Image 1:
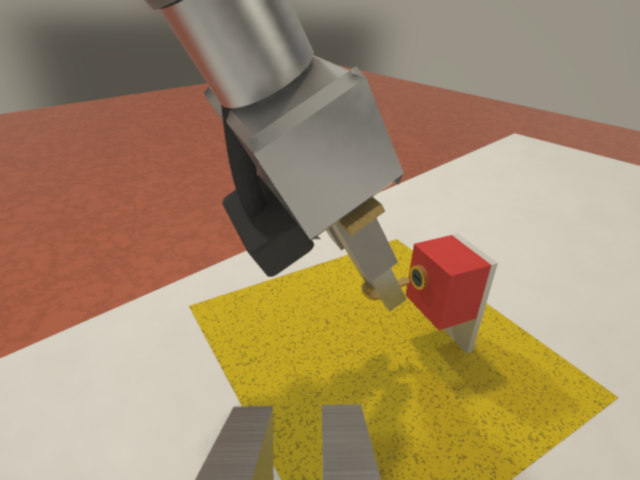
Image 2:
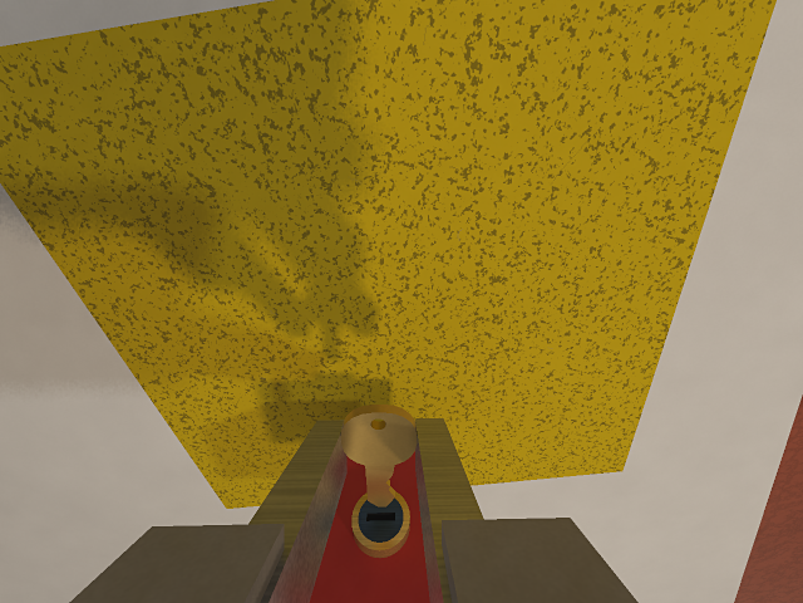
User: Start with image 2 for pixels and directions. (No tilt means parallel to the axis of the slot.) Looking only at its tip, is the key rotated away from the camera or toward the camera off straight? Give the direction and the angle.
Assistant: Toward the camera, 2°
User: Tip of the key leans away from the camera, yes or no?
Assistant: No
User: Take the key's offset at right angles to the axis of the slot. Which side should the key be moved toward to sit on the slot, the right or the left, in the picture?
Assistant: left
